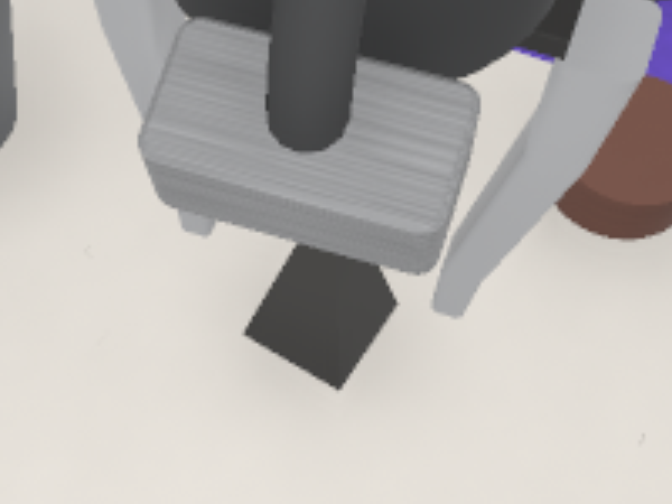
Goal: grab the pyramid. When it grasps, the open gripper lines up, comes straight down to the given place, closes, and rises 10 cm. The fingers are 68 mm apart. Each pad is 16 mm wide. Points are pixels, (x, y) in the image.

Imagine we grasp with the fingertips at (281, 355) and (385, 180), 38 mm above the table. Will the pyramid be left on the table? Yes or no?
No
